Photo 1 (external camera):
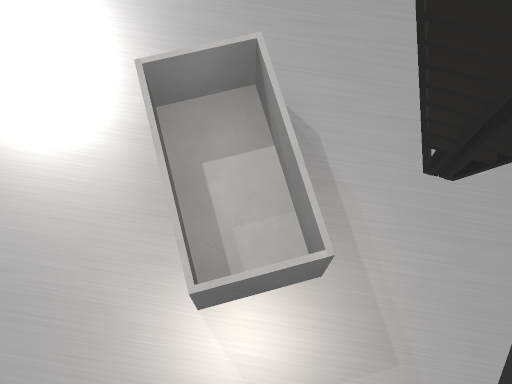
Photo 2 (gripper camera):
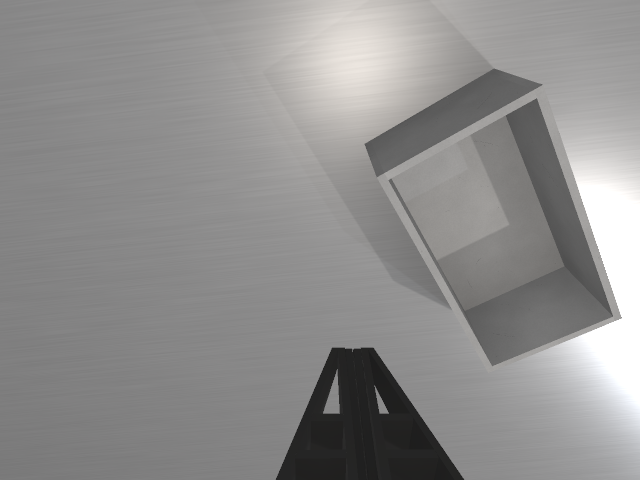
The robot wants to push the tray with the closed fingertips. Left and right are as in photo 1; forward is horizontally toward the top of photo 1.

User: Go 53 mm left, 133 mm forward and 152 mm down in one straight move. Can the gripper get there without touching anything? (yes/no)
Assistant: no
